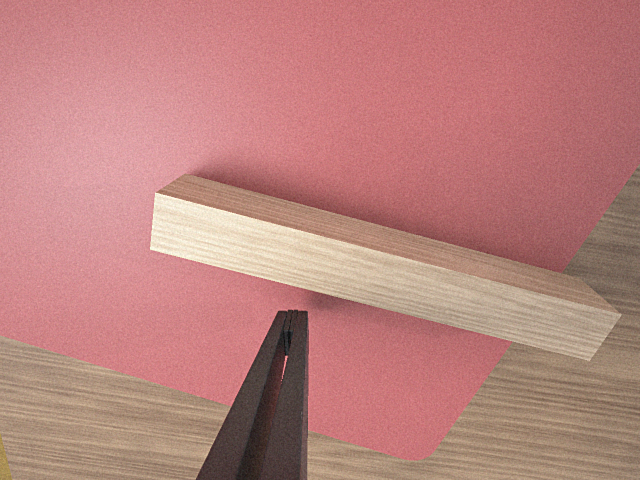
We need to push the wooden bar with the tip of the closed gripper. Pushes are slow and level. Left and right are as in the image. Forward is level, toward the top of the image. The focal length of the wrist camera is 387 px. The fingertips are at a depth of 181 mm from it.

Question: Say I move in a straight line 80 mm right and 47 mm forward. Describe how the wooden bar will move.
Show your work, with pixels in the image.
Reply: The push goes from (293, 321) to (485, 232).
In the image, it goes mostly right.
The center of mass is at (382, 265).
The push's line passes below the center of mass.
Pushing right, below the center of mass, turns it counterclockwise.
Answer: It slides, and turns counterclockwise by about 15° (seen from above).
